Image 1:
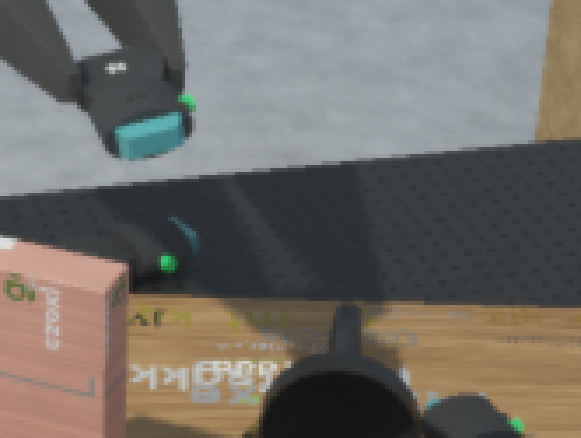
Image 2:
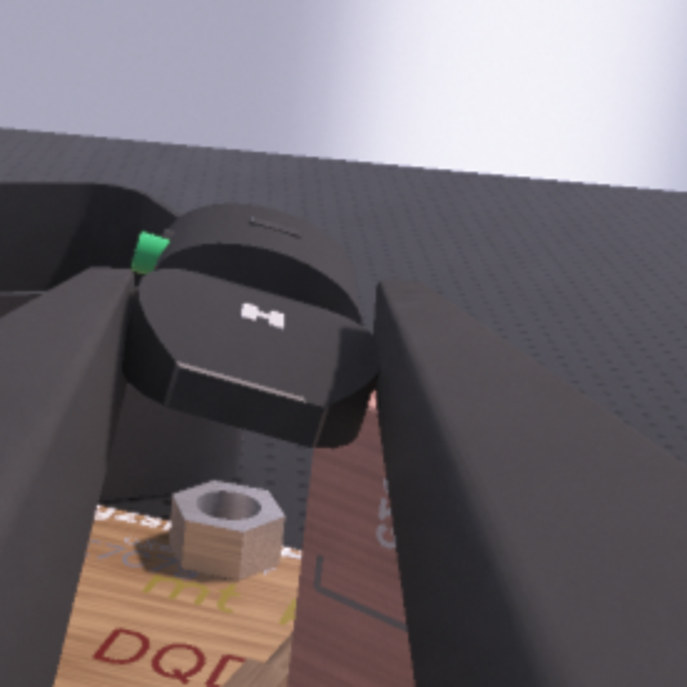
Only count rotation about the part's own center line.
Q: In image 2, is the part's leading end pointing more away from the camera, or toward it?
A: away
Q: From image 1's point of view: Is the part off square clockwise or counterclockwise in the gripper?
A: counterclockwise
